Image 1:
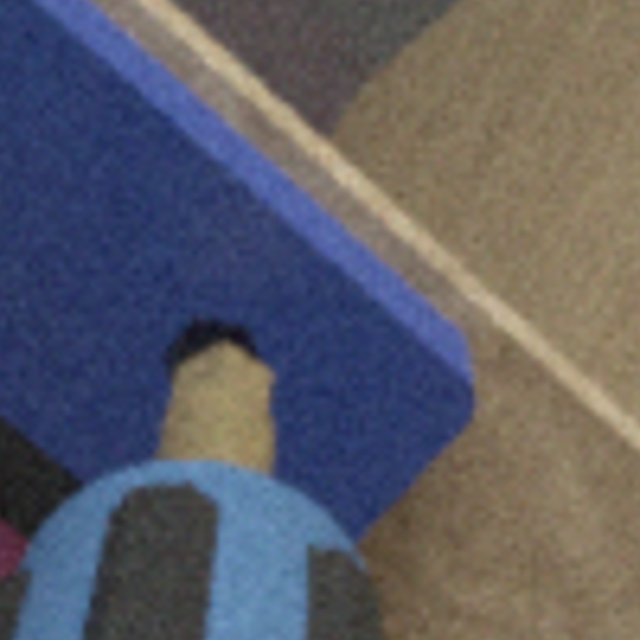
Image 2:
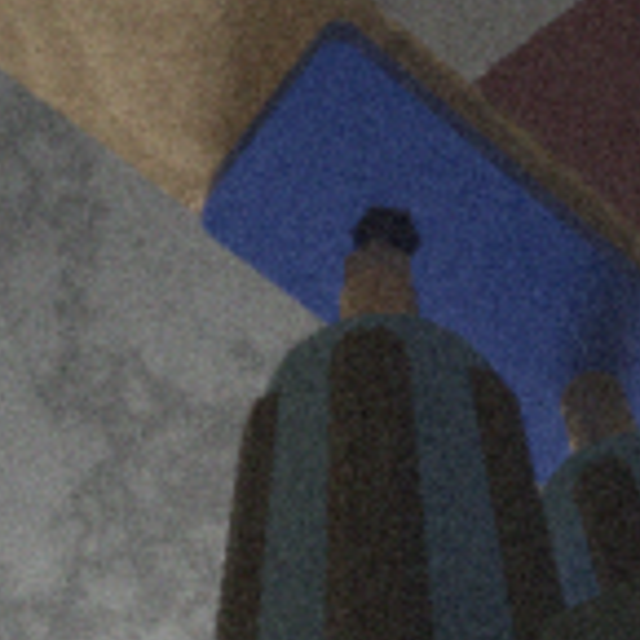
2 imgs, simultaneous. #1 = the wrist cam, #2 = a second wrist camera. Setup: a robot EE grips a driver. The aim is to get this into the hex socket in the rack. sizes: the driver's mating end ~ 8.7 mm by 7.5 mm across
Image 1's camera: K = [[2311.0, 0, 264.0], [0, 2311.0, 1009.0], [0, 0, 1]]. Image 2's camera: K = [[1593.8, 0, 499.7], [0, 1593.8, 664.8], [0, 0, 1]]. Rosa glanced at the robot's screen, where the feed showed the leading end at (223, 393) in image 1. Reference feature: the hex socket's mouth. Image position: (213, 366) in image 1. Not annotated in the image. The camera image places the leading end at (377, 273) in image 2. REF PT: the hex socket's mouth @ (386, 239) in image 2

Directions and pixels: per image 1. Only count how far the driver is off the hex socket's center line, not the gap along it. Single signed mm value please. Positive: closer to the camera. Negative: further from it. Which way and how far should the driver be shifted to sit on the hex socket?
-1.2

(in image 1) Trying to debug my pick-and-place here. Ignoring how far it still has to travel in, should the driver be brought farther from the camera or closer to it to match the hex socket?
Farther

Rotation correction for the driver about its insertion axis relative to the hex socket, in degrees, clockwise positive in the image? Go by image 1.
-21
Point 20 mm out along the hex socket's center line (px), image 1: (201, 452)
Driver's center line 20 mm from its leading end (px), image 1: (212, 485)
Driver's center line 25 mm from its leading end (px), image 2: (381, 351)
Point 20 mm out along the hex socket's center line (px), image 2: (390, 293)
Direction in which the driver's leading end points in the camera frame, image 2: [-0.08, -0.53, 0.84]
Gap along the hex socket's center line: 9.7 mm
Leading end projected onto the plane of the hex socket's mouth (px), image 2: (376, 247)
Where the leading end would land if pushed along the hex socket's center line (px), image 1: (228, 354)

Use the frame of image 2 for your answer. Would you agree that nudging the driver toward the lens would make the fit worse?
No

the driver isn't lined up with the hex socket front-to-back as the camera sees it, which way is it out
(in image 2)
back, away from the camera
